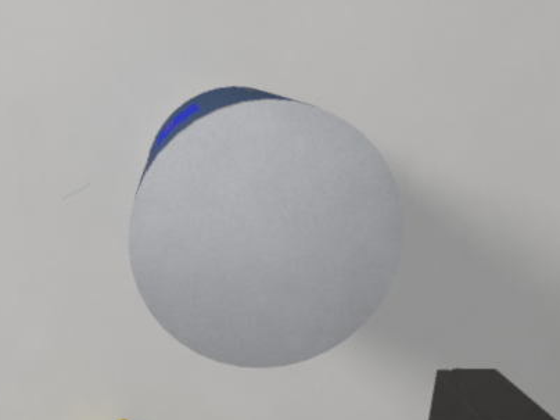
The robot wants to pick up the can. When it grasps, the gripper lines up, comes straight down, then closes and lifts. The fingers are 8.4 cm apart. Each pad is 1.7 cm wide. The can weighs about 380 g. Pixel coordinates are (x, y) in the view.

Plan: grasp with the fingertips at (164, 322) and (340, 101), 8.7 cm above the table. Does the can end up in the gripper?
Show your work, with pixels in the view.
Way in: clear.
The fingers overlap it by 2.3 cm from their tips.
Width at the pads: 7.3 cm
Once gripped, the pads press on it head-on.
Weight: about 380 g
Center of mass: (245, 202), 0.3 cm horizontally from the middle of where it's gripped
The pads can hold that.
Answer: Yes.
